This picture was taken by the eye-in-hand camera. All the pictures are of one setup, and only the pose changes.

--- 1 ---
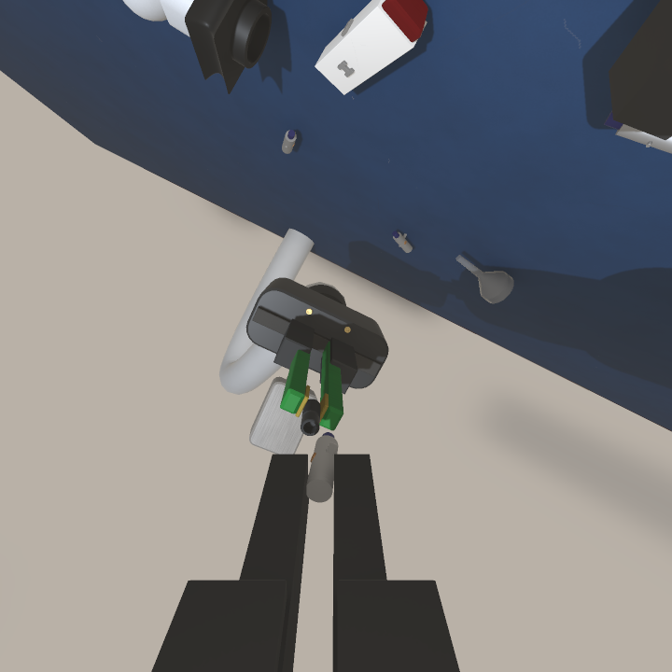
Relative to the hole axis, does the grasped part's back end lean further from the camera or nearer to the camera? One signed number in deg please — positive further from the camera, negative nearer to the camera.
0
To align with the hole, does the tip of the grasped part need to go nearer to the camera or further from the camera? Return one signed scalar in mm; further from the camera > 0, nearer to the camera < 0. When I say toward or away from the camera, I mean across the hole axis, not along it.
-2
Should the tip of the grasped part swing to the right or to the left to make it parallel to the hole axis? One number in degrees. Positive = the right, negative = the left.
-5
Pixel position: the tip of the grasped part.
(328, 437)
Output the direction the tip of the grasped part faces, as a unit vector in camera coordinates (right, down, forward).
[0.07, -0.28, 0.96]
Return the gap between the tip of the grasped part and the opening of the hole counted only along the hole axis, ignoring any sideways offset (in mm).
5 mm

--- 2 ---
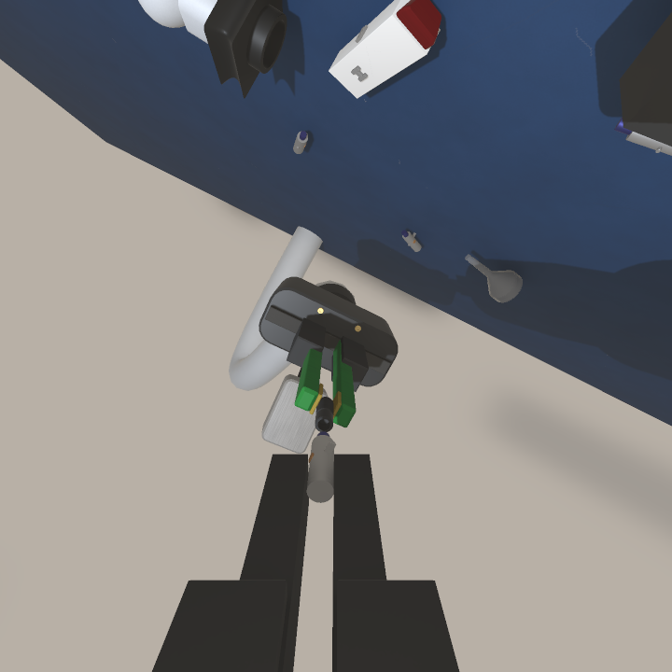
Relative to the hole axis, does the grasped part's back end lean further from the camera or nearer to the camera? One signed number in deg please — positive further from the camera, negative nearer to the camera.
0
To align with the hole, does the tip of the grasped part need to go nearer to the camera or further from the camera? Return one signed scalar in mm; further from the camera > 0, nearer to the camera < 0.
0
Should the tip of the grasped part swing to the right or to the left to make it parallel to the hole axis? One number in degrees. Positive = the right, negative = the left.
0
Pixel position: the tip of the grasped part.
(323, 436)
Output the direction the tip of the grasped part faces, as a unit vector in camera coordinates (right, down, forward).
[0.00, -0.29, 0.96]
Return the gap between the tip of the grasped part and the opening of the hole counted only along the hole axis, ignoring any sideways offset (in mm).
11 mm

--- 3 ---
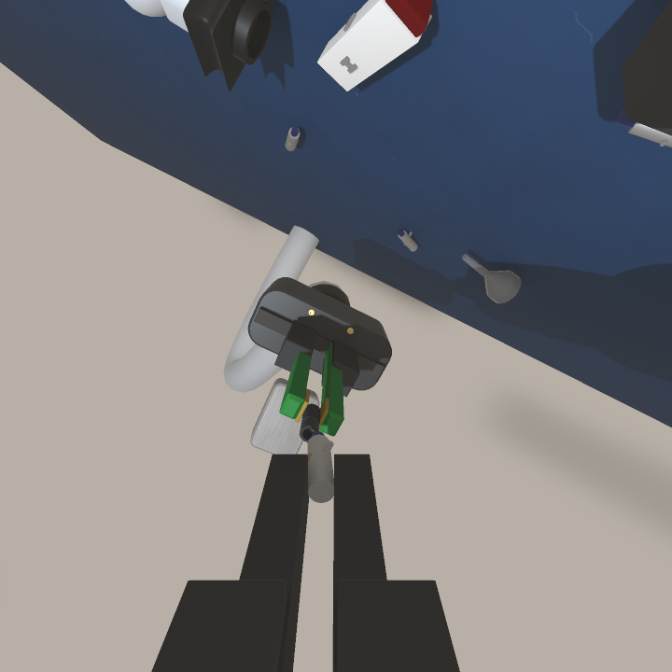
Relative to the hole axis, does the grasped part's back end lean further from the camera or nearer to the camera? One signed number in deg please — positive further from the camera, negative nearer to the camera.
0
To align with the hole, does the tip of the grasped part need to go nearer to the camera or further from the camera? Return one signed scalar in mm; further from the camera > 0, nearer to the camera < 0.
0
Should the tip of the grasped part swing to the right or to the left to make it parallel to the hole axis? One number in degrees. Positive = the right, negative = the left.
4
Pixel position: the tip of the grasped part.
(318, 436)
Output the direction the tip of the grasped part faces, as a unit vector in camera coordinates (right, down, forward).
[-0.08, -0.30, 0.95]
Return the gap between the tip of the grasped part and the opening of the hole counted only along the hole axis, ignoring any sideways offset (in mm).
1 mm

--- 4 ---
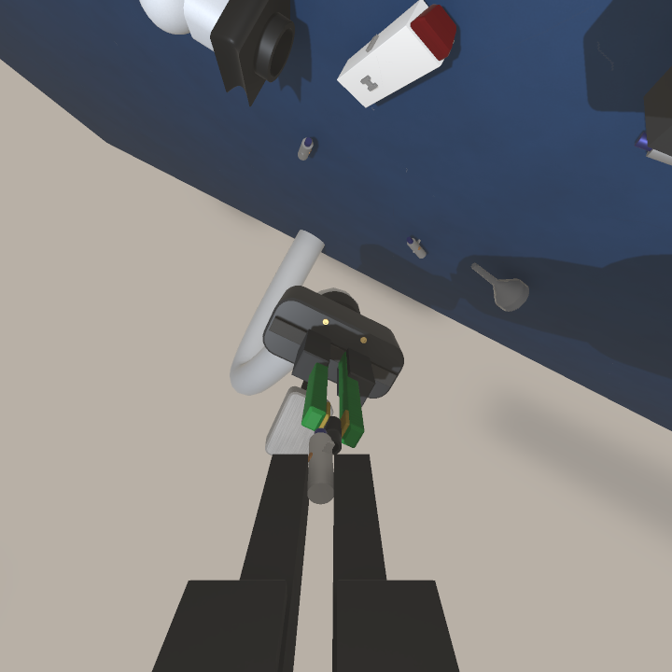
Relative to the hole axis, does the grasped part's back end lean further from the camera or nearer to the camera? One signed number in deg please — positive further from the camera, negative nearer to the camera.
5
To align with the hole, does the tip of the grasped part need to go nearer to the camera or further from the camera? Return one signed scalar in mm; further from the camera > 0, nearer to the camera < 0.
9
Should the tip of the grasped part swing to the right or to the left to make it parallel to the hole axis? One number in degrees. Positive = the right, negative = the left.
3
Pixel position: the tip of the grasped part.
(320, 433)
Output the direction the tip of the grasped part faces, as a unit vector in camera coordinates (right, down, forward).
[-0.04, -0.37, 0.93]
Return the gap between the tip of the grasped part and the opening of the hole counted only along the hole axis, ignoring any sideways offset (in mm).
3 mm

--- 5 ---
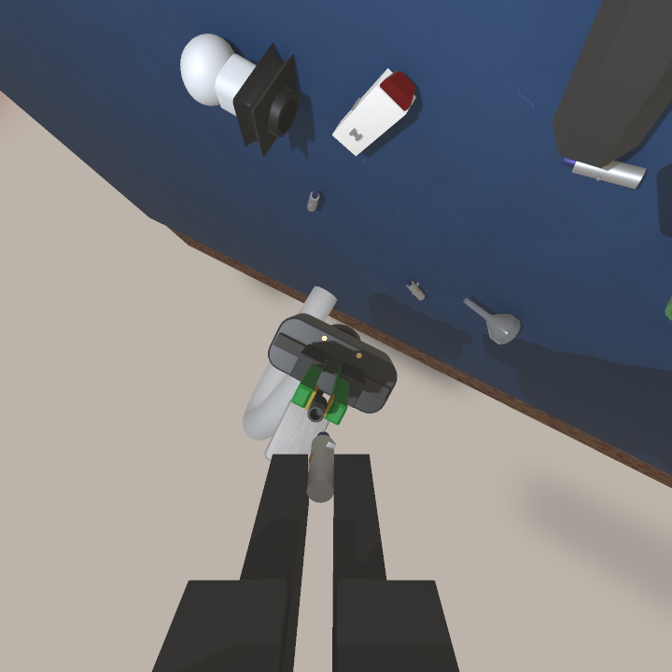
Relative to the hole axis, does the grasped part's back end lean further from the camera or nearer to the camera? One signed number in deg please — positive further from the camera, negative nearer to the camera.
9
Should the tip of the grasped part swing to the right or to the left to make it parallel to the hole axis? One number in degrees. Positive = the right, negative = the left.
6
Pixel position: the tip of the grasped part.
(323, 436)
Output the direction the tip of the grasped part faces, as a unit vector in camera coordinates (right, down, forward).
[0.00, -0.29, 0.96]
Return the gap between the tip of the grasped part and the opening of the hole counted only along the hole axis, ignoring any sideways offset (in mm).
30 mm

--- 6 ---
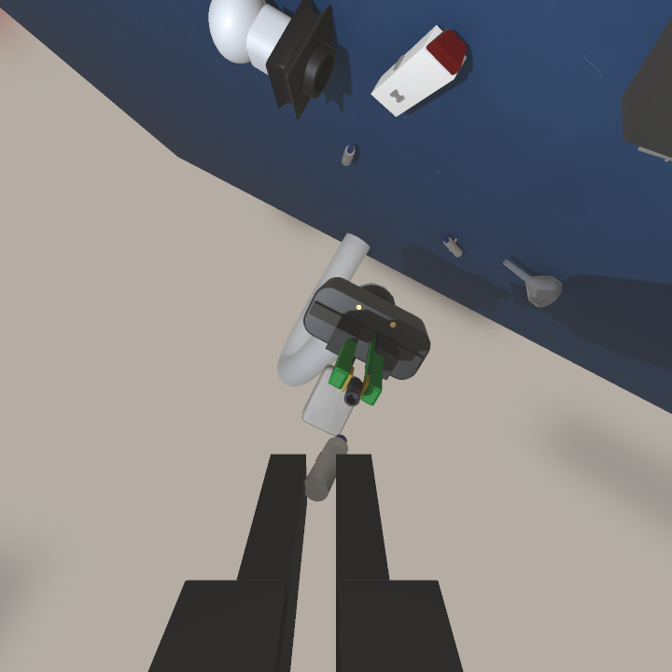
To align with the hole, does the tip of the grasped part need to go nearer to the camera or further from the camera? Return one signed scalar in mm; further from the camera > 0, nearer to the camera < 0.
-1
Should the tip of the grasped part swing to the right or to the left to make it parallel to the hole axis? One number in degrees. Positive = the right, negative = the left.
-8
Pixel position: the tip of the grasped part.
(340, 440)
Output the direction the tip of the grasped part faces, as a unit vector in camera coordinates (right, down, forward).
[0.26, -0.24, 0.93]
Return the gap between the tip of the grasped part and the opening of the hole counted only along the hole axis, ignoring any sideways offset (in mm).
44 mm

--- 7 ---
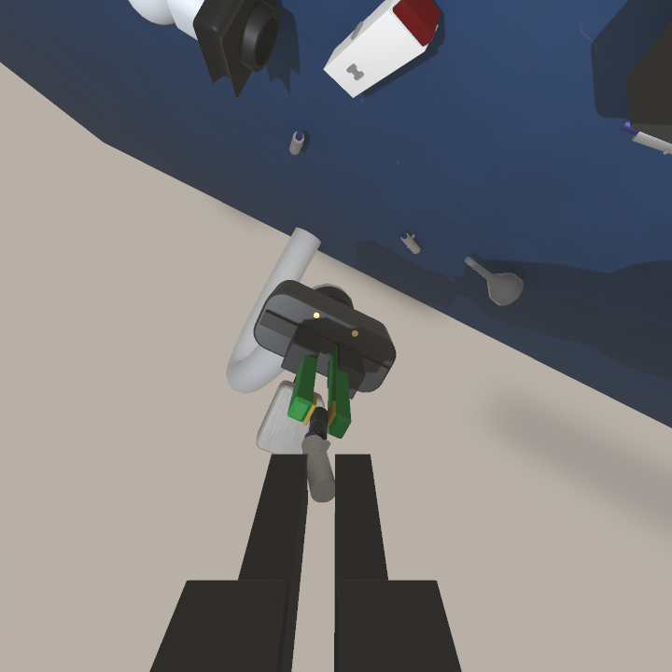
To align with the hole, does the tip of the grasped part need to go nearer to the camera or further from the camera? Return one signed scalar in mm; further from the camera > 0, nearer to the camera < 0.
2
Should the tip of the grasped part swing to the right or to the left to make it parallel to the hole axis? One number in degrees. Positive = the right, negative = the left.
11
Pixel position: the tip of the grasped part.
(310, 437)
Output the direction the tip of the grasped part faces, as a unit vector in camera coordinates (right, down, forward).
[-0.19, -0.30, 0.94]
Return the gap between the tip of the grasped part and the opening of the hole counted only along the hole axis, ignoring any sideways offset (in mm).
3 mm

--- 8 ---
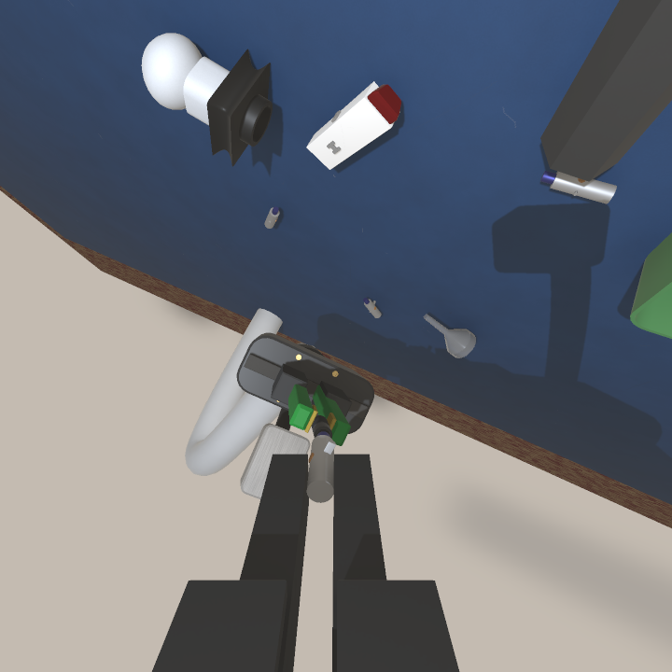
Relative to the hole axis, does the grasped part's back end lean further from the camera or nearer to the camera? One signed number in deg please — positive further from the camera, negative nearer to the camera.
12
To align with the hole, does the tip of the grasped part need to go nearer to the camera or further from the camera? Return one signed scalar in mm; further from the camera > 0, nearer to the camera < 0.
3
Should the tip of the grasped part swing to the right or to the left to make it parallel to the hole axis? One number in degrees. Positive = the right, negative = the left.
-11
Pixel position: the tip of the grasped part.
(323, 436)
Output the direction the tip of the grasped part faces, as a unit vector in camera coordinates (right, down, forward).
[0.00, -0.29, 0.96]
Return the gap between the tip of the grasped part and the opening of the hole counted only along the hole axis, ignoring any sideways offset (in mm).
11 mm
